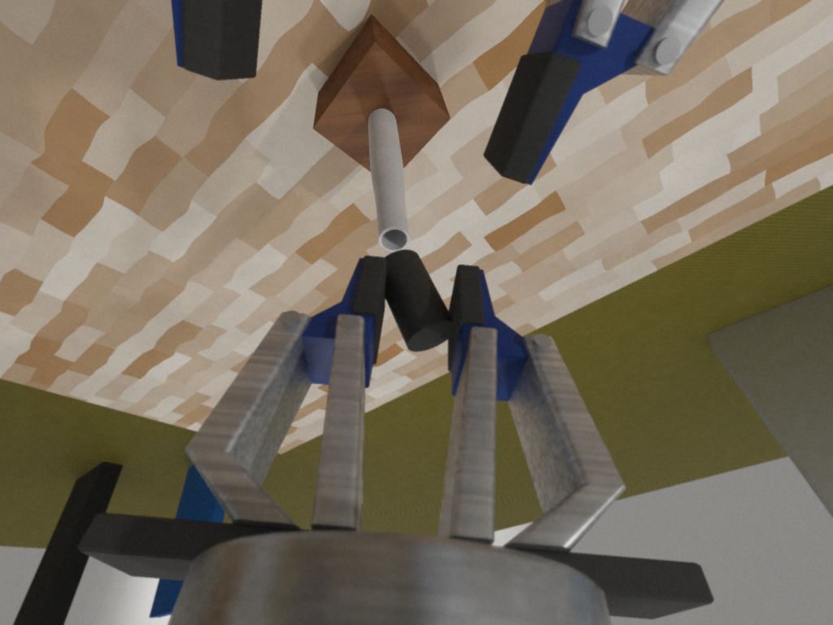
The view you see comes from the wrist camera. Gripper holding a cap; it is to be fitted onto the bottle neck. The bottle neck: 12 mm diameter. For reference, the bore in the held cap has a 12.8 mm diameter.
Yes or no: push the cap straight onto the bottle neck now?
No. Swing the cap's tail end 16 deg left and 10 deg closer to the camera, pivoting on its leading end. Move the cap 2 mm farther from the camera. Then push it straight on.
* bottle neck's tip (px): (394, 240)
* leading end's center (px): (397, 266)
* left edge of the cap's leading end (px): (374, 273)
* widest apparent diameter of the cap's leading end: 48 px
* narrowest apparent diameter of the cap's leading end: 28 px
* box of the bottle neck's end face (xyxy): [378, 227, 410, 252]
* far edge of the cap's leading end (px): (397, 280)
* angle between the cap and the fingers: 29 deg
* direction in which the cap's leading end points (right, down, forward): [-0.38, -0.80, 0.47]
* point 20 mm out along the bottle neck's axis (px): (398, 277)
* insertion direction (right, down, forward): [-0.10, -0.77, 0.64]
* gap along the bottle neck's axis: 17 mm
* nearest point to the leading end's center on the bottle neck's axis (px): (397, 270)
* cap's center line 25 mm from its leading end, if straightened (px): (403, 321)
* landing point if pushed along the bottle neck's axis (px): (394, 235)
